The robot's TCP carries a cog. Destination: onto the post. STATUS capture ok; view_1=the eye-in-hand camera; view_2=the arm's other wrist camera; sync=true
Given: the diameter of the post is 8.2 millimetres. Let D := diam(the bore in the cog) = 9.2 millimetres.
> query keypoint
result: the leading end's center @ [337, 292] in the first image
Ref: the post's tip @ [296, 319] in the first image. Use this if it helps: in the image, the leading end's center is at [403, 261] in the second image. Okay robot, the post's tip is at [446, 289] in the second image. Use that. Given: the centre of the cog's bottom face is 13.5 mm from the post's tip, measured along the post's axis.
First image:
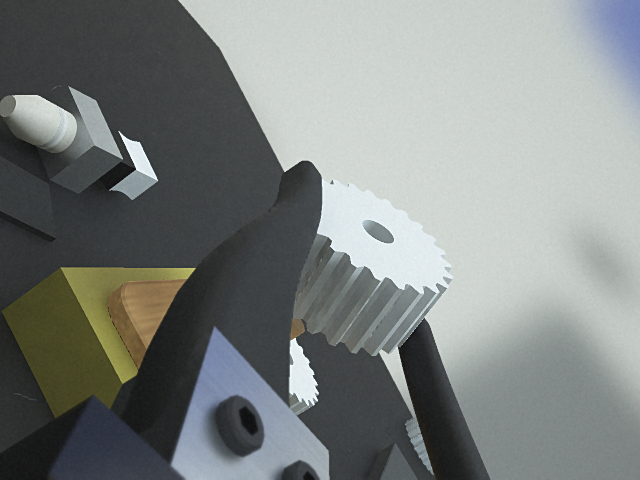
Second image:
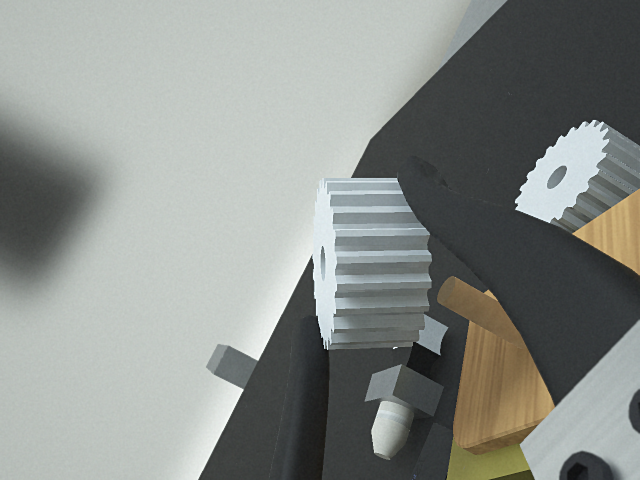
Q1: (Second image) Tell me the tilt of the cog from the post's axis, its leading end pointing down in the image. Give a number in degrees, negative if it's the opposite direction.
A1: -30
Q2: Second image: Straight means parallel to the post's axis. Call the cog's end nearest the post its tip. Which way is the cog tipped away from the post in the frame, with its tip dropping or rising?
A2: rising
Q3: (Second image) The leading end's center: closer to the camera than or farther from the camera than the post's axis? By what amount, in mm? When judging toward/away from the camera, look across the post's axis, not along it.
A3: farther, 1.0 mm
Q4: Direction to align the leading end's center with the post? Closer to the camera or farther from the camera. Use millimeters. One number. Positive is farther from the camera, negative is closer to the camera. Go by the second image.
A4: -1.0
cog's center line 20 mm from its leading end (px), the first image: [375, 235]
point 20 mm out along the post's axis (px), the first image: [357, 279]
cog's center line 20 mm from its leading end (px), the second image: [328, 263]
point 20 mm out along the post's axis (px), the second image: [381, 253]
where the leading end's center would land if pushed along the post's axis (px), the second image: [446, 286]
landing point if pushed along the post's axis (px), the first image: [297, 318]
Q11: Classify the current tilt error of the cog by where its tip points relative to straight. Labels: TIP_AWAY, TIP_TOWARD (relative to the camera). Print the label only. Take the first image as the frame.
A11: TIP_AWAY
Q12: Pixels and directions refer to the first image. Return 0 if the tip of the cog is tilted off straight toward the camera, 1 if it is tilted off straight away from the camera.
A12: 1
